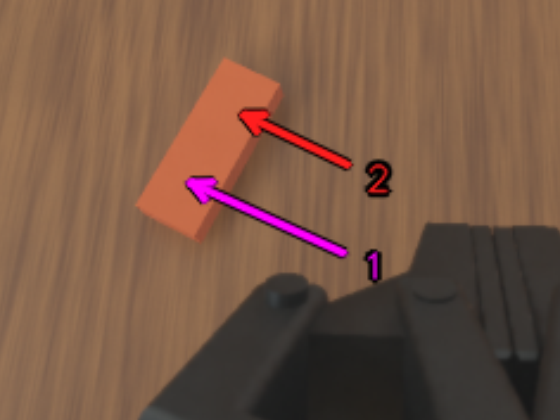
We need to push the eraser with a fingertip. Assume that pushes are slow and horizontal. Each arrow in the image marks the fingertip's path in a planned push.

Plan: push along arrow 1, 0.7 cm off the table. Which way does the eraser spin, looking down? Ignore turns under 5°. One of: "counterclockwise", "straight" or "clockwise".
clockwise

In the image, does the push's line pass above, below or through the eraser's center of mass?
Below it

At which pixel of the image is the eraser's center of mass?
(213, 147)

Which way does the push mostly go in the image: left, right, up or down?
left

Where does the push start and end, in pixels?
From (343, 252) to (191, 182)
